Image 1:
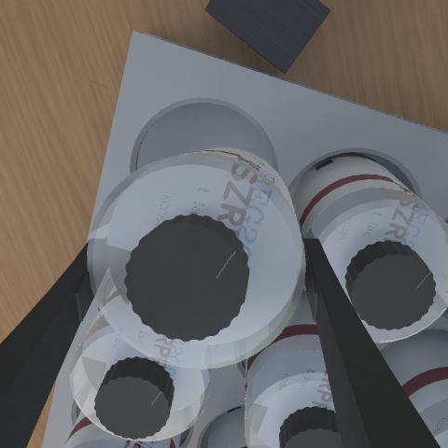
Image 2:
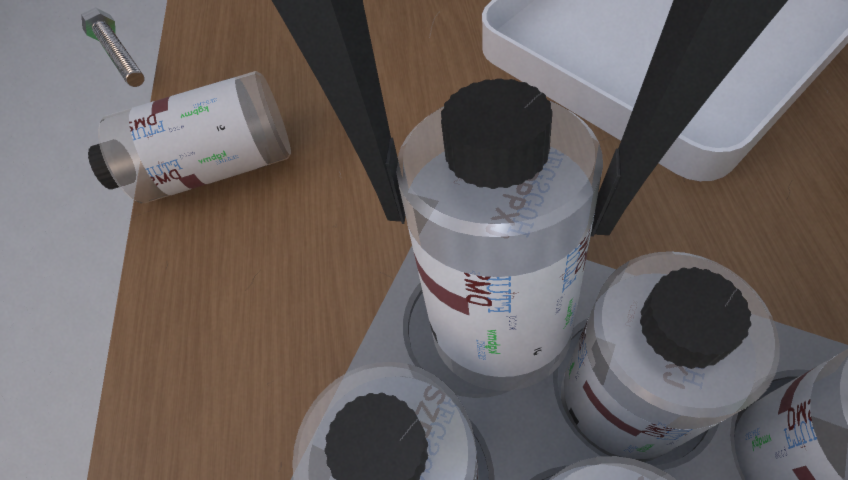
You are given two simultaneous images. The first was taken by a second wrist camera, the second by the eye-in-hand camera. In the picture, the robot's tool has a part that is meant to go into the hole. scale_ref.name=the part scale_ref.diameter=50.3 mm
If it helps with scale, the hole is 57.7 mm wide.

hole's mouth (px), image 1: (203, 175)
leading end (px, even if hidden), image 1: (226, 214)
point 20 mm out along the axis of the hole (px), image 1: (199, 186)
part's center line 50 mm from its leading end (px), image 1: (212, 238)
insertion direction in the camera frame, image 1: [0.02, -0.37, 0.93]
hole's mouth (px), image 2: (476, 323)
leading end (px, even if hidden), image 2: (500, 327)
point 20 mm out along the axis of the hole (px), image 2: (475, 303)
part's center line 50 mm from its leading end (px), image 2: (498, 244)
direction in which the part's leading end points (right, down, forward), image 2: [0.12, 0.62, 0.78]
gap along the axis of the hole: 23 mm
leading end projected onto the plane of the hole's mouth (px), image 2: (499, 348)
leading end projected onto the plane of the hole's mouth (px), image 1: (228, 198)
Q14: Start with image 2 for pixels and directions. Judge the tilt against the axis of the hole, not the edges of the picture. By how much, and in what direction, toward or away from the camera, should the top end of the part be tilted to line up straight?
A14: 8.4° toward the camera
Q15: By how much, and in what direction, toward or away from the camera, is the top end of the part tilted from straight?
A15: 8.4° away from the camera
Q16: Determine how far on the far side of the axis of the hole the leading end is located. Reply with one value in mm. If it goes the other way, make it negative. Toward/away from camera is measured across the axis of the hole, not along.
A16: -11
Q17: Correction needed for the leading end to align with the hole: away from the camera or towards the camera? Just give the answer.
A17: away
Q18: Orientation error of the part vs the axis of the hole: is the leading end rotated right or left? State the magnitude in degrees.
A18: right, 1.8°
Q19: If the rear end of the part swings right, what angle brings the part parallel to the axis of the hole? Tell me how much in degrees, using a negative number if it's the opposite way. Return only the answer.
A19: +1.8
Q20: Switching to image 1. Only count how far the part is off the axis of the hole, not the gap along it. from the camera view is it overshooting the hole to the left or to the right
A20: to the right
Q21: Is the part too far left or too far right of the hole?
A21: right
